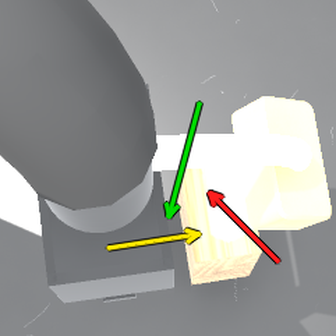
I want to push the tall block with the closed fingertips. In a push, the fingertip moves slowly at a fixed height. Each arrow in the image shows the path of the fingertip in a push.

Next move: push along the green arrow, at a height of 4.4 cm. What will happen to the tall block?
It slides, and turns counterclockwise by about 50° (seen from above).
